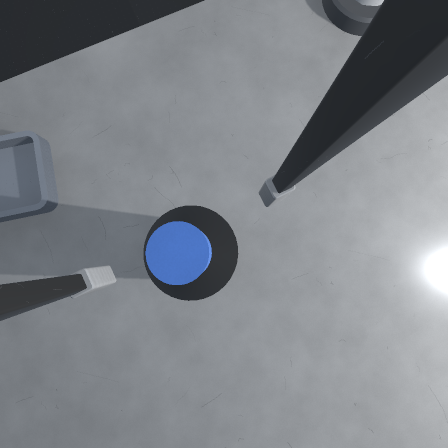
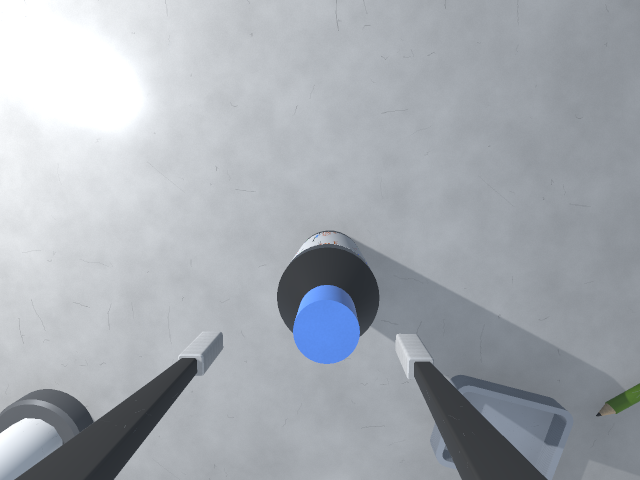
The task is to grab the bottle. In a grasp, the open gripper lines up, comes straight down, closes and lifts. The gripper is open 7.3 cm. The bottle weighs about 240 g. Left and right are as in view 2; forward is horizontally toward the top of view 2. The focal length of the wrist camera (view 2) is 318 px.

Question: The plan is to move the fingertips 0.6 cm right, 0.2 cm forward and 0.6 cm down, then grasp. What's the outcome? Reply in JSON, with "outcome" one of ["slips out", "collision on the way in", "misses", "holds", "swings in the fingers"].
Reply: {"outcome": "holds"}

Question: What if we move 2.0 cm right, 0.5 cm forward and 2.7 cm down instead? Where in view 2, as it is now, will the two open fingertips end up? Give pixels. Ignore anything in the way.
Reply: [279, 308] and [424, 310]

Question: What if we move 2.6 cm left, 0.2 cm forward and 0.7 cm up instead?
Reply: [154, 341] and [333, 343]

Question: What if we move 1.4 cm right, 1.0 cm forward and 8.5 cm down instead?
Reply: [284, 274] and [391, 274]

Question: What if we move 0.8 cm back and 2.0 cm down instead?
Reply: [237, 338] and [386, 339]
